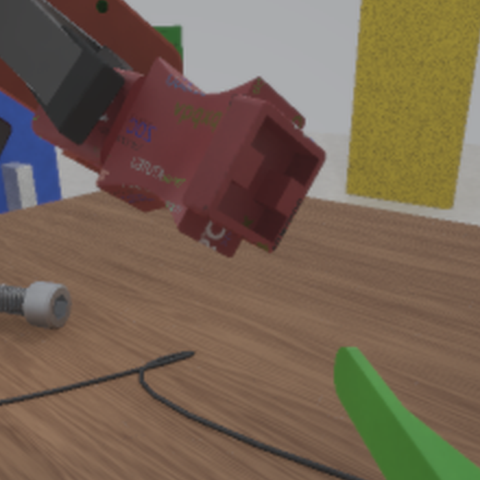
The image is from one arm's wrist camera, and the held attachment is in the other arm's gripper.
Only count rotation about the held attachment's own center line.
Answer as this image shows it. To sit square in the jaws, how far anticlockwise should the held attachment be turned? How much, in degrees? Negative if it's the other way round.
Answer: -3.1
